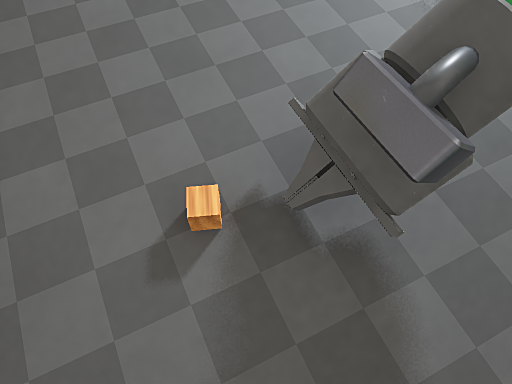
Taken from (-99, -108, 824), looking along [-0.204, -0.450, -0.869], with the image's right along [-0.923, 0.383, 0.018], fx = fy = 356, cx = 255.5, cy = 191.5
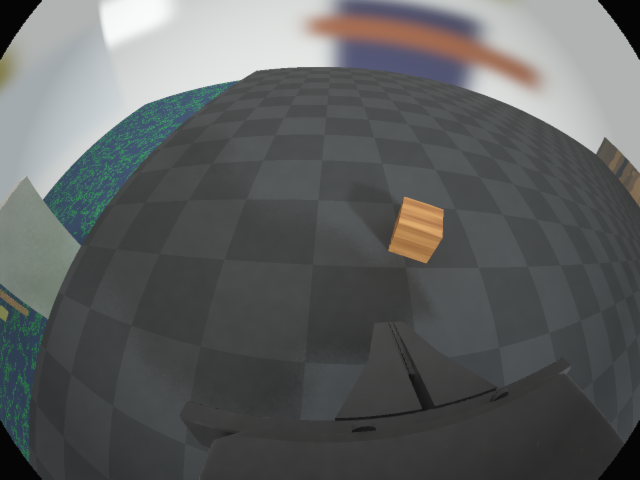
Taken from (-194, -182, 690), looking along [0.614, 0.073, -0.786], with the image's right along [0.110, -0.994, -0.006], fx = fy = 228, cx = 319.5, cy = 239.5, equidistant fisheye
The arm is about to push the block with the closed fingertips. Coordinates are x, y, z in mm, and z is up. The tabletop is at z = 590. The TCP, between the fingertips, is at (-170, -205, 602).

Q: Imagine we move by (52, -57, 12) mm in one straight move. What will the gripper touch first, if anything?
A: Nothing
